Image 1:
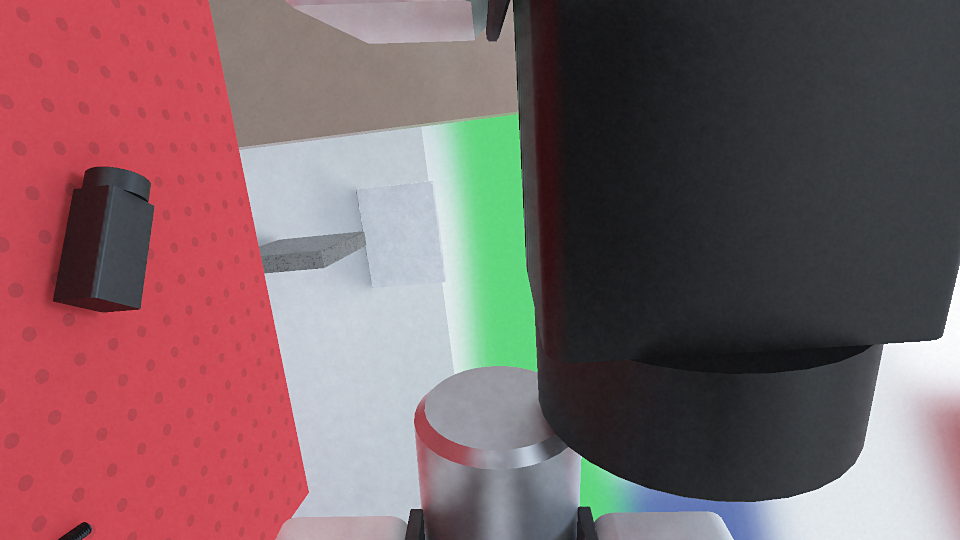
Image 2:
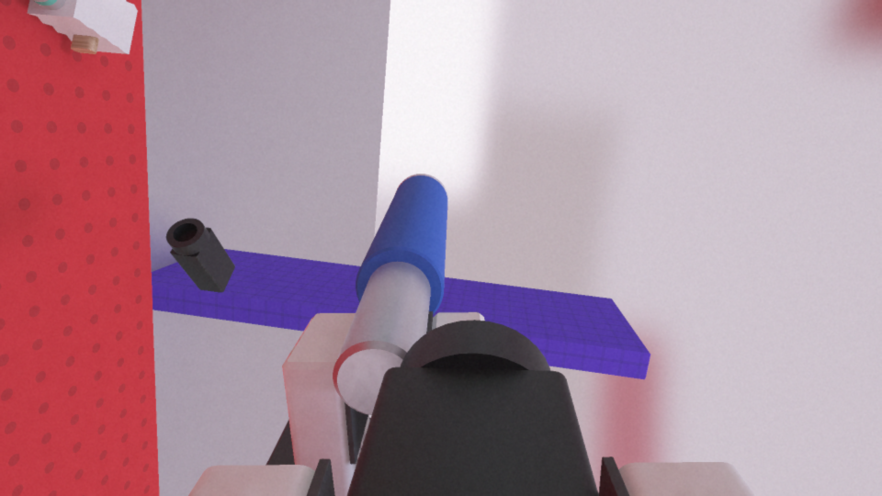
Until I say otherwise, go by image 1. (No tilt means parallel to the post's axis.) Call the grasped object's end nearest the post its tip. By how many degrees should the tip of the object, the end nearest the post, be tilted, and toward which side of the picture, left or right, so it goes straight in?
3° to the left
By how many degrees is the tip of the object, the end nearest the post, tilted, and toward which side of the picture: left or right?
3° to the right
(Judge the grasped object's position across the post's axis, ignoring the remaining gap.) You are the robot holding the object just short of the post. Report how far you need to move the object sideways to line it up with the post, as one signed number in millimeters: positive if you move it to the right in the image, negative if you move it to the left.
-16 mm
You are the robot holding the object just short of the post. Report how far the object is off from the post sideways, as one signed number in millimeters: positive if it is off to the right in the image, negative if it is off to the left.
+16 mm
